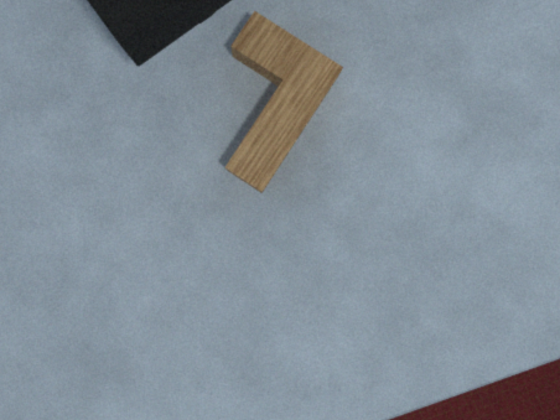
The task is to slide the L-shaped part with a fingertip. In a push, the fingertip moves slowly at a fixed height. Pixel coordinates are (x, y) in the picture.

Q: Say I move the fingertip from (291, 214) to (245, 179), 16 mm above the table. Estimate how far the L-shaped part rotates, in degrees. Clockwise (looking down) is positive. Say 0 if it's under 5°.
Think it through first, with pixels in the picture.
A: In the picture, it goes mostly left.
The center of mass is at (279, 99).
The push's line passes below the center of mass.
Pushing left, below the center of mass, turns it clockwise.
Answer: 14
